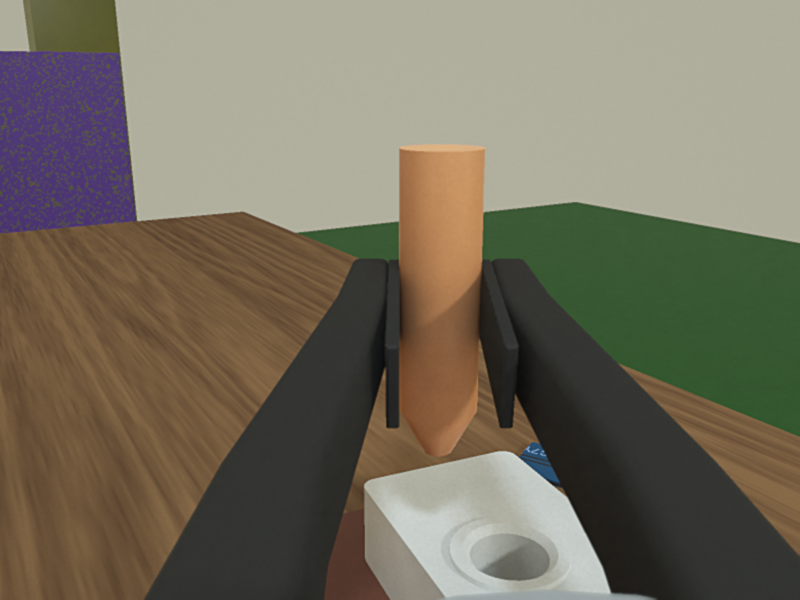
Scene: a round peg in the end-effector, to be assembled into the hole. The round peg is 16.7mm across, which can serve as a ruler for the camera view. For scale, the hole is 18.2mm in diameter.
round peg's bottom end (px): (437, 449)
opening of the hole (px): (509, 550)
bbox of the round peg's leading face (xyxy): [423, 442, 451, 456]
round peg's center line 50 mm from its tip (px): (440, 223)
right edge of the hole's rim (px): (550, 552)
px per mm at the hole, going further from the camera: 2.6
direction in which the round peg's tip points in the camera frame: [0.00, 0.96, 0.28]
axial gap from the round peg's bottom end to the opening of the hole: 25.2 mm
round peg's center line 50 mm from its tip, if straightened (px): (440, 223)
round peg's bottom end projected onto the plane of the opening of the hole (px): (435, 549)
